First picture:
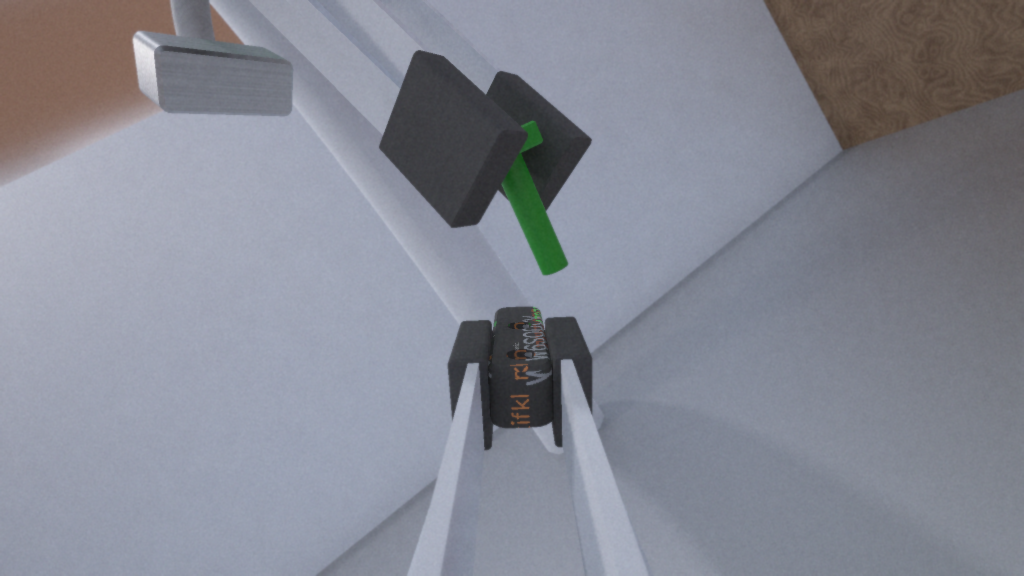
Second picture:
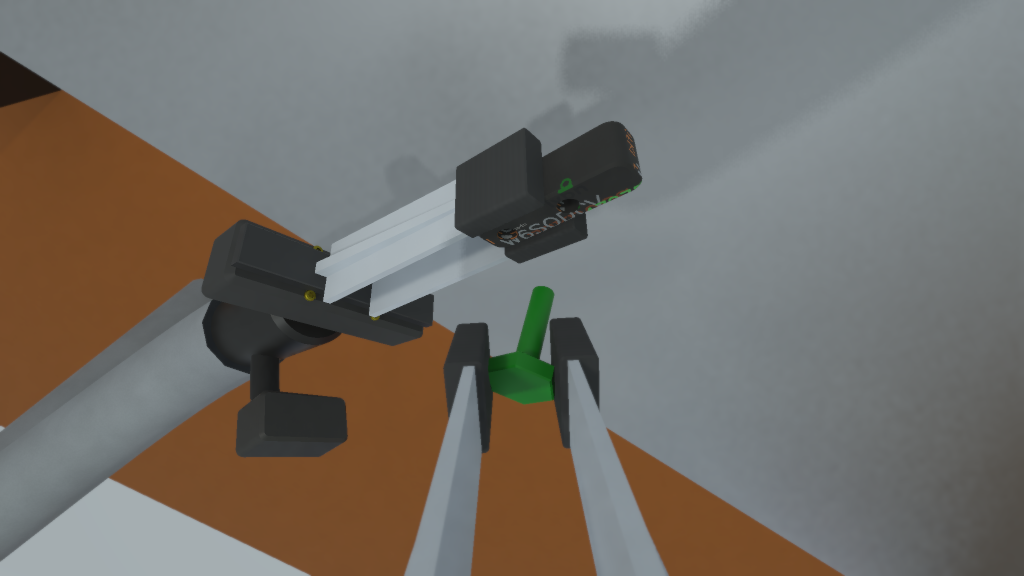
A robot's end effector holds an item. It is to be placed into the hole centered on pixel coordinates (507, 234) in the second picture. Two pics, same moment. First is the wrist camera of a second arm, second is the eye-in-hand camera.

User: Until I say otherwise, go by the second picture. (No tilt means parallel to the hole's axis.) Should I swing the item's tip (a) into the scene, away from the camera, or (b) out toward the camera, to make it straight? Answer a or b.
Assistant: b
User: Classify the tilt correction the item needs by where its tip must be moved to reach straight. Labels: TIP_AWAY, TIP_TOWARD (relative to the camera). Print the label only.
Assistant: TIP_TOWARD
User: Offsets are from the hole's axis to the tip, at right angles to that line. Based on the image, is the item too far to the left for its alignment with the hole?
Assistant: No
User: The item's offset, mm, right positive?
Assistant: 10.8 mm
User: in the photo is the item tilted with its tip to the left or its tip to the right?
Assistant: right
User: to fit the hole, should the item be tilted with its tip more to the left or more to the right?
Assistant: left
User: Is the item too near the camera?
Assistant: No
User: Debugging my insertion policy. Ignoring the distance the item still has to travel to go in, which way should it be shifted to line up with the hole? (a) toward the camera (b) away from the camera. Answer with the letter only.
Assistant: a
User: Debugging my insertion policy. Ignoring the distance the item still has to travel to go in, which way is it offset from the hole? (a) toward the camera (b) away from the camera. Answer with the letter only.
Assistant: b
